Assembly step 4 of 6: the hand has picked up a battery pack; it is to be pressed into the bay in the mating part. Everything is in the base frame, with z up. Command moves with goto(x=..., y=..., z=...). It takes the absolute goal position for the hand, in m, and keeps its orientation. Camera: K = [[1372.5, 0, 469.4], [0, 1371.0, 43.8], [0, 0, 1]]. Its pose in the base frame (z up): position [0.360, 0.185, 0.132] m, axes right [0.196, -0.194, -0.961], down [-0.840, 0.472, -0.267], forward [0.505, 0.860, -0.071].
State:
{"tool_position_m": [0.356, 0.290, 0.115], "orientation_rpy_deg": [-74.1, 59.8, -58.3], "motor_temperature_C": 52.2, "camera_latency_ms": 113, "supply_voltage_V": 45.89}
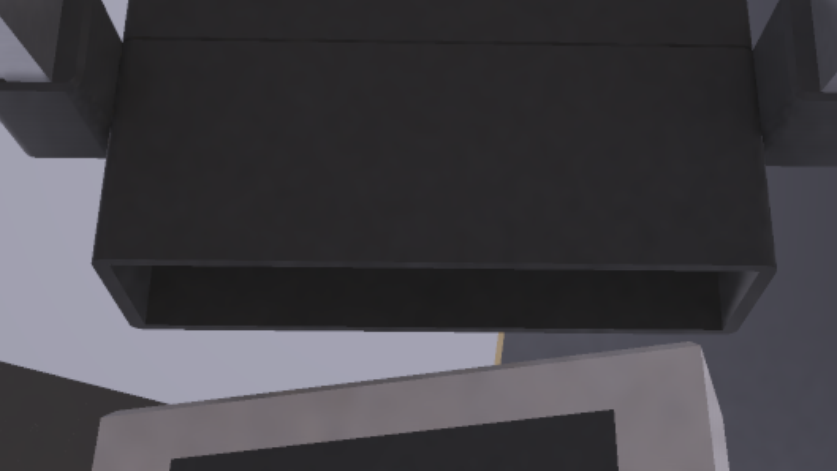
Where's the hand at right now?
[0.356, 0.290, 0.115]
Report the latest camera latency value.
113 ms
